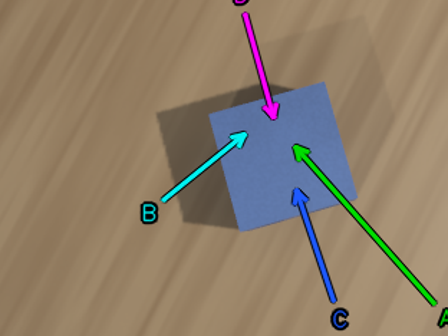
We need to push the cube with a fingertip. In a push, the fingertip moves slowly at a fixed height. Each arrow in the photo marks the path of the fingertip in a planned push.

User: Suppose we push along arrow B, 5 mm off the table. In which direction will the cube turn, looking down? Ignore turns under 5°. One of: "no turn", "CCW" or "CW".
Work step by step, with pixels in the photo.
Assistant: The push goes from (163, 199) to (244, 134).
In the photo, it goes mostly right.
The center of mass is at (285, 159).
The push's line passes above the center of mass.
Pushing right, above the center of mass, turns it clockwise.
Answer: CW
